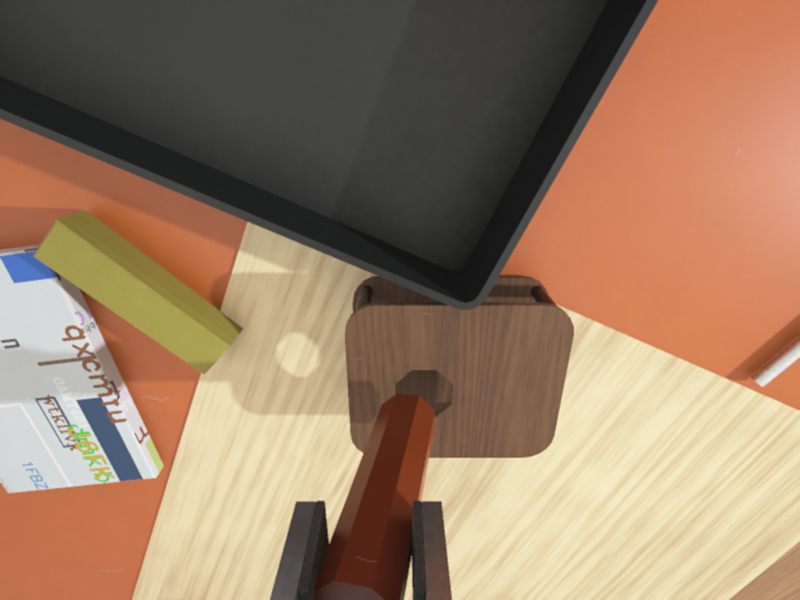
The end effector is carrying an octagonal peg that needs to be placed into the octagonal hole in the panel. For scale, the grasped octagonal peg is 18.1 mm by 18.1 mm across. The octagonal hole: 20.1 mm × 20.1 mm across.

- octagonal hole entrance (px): (423, 394)
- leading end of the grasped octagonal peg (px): (407, 416)
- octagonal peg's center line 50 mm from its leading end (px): (370, 552)
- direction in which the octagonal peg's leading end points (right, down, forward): [0.19, -0.38, 0.91]
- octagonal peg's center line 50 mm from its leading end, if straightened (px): (411, 559)
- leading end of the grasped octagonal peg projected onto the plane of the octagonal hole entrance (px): (407, 401)

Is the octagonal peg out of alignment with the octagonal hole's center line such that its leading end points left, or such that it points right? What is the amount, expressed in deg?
right, 11°

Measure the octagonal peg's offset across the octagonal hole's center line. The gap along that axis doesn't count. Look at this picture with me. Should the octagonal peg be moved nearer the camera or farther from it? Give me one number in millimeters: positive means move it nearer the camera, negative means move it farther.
+2.7 mm

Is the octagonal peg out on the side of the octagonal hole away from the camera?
Yes

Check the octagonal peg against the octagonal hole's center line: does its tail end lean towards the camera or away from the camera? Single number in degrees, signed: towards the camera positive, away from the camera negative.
2
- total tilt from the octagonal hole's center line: 11°
